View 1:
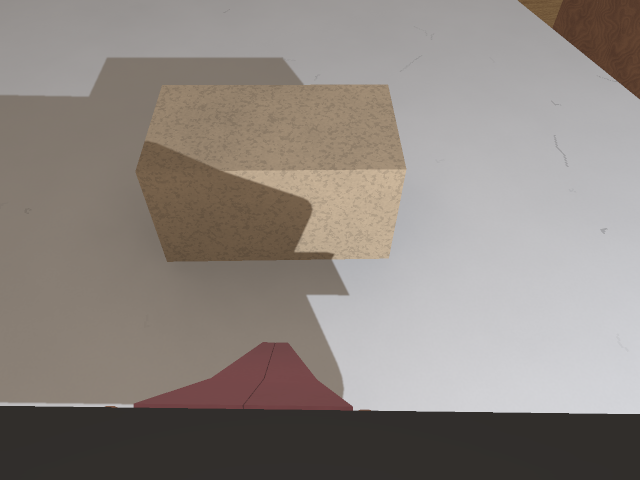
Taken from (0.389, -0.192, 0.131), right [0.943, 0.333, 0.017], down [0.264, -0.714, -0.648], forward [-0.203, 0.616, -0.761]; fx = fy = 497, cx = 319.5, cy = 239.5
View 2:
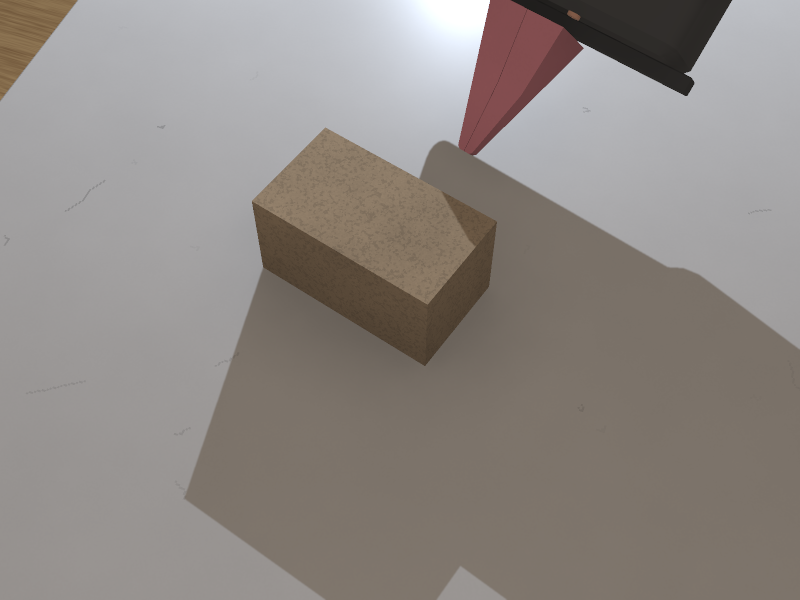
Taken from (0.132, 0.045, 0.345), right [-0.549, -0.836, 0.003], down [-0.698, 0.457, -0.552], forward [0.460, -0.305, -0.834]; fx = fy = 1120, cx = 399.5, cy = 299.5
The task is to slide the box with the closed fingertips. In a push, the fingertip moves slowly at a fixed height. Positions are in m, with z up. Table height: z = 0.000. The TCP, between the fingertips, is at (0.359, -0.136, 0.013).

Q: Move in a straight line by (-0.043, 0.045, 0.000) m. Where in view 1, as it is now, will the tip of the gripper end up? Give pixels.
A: (208, 195)

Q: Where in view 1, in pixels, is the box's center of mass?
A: (277, 173)

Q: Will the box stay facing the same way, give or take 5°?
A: No

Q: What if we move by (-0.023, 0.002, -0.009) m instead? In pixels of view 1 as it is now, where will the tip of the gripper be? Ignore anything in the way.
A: (204, 334)
